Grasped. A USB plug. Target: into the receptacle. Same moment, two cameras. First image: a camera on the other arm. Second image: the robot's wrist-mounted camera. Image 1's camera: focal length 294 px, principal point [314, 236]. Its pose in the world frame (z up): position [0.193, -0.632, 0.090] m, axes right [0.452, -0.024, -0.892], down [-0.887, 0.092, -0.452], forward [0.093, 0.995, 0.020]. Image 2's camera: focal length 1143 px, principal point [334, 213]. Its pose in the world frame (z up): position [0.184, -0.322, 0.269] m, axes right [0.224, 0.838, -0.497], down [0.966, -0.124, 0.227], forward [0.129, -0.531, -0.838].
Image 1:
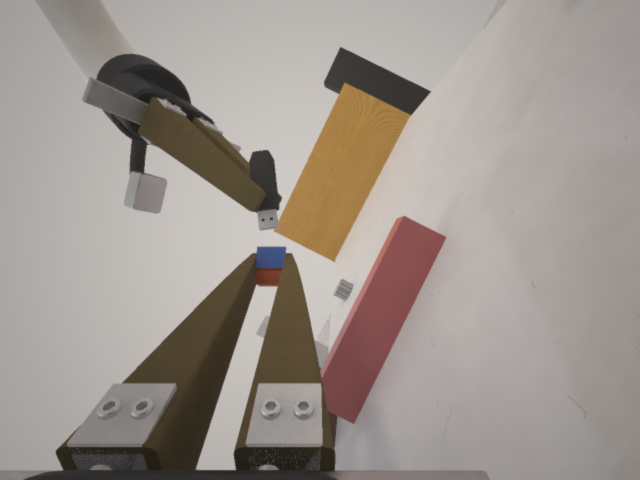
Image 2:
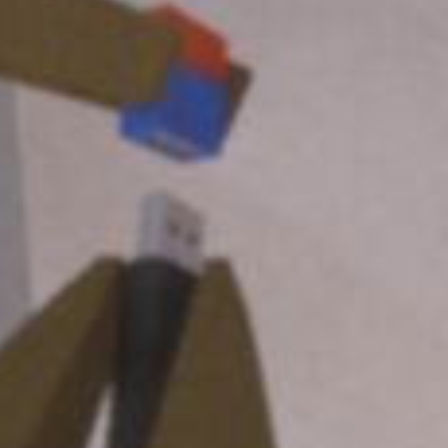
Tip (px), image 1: [268, 228]
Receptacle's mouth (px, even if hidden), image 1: [271, 246]
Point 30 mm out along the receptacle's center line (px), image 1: [272, 199]
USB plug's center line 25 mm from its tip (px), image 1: [265, 191]
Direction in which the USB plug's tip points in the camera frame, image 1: [0.13, 0.98, -0.17]
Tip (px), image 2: [174, 205]
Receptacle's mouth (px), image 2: [171, 147]
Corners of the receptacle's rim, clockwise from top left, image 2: [136, 139], [159, 134], [204, 155], [182, 159]
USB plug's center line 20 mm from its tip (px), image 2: [164, 319]
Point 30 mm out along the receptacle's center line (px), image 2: [160, 318]
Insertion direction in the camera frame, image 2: [0.02, -0.96, 0.26]
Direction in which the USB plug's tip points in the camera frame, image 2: [0.03, -0.91, 0.40]
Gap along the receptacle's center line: 11.6 mm
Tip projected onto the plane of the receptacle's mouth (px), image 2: [178, 139]
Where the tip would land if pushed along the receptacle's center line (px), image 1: [268, 247]

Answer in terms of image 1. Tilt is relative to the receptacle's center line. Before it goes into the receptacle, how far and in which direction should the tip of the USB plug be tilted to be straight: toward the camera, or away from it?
5° away from the camera

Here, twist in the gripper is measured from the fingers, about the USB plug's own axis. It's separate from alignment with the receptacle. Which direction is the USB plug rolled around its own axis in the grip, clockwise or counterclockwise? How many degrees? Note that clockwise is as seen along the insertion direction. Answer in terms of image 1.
30 degrees counterclockwise

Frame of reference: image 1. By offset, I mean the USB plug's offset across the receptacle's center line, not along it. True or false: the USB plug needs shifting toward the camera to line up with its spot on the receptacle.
True

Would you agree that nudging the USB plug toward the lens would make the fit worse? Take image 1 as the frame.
No

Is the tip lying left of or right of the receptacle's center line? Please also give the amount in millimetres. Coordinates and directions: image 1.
2.0 mm left

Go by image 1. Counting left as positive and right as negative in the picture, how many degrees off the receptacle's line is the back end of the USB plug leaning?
7°

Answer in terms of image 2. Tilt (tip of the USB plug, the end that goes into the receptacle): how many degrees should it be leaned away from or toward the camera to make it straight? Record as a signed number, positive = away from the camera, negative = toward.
-8°

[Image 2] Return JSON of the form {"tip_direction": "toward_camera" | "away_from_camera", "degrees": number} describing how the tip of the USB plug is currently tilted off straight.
{"tip_direction": "away_from_camera", "degrees": 8}

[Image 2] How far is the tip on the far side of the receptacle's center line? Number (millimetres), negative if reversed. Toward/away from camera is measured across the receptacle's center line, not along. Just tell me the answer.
-4.5

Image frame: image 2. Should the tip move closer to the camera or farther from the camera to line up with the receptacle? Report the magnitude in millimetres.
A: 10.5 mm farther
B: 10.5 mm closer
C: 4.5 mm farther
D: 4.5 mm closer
C
